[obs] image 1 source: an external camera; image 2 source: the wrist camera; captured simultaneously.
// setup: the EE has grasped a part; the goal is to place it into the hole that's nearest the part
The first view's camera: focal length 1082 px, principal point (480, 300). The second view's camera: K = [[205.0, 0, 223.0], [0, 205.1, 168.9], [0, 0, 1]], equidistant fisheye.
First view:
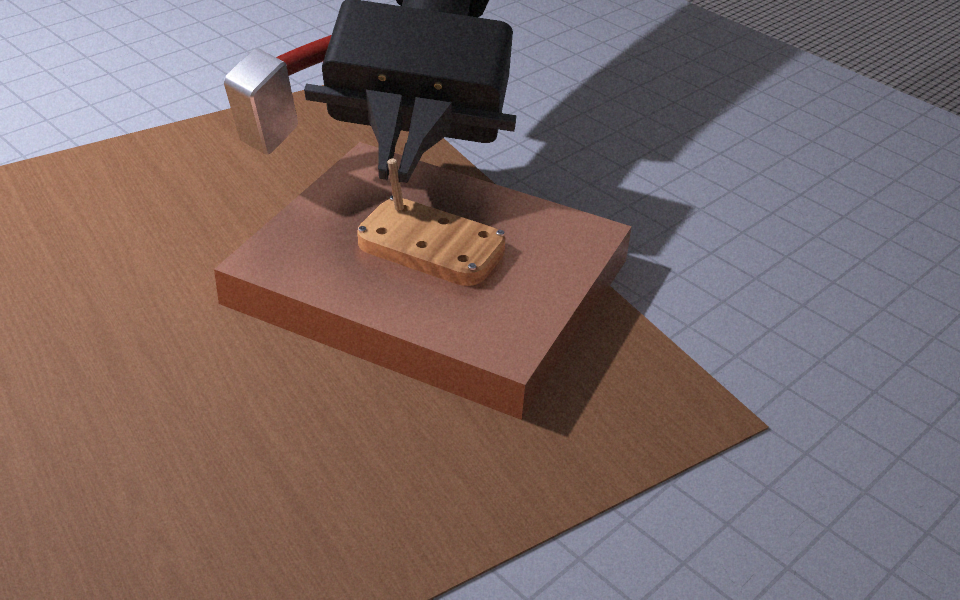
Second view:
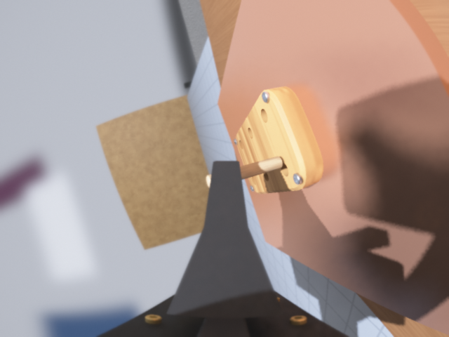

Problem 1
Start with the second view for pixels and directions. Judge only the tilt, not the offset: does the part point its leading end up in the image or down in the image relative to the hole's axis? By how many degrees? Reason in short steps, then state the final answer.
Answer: Leading end at (279, 161)
30 mm back along its center line: (217, 179)
If it were straight, that would be at (216, 183)
The difference has a component of 2.8 px up in the image
At about 2.45 px/mm, that's 2.8 / 2.45 = 1.1 mm
Its back end leans asin(1.1 / 30) = 2° that way, so its leading end points down in the image
Answer: Down, 2°
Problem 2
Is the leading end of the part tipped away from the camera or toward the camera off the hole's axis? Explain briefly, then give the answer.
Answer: If it were straight, the part would be seen about 65° from end-on
It's seen about 58° from end-on
Its back end leans 65 - 58 = 7° toward the camera, so its leading end points away from the camera
Answer: Away
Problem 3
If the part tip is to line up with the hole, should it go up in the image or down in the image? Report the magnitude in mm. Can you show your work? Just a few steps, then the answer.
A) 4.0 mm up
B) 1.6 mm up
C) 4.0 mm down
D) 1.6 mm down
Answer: Leading end at (279, 161), hole at (284, 169)
Gap along the axis ≈ 1.5 mm
Pushed straight in, it lands at (282, 160)
Its miss has a component of 8.7 px up in the image
Scale that way ≈ 2.19 px/mm
Offset = 8.7 / 2.19 = 4.0 mm
Answer: C
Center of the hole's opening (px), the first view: (404, 208)
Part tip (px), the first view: (399, 208)
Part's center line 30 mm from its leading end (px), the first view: (393, 166)
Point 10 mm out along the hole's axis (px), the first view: (404, 194)
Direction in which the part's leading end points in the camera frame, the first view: [0.08, 0.78, 0.62]
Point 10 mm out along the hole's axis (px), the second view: (265, 176)
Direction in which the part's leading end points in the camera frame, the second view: [0.93, -0.25, 0.28]
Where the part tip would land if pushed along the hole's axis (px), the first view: (399, 210)
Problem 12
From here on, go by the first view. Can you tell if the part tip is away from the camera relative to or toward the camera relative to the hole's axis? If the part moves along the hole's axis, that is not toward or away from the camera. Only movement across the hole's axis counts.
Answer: Toward
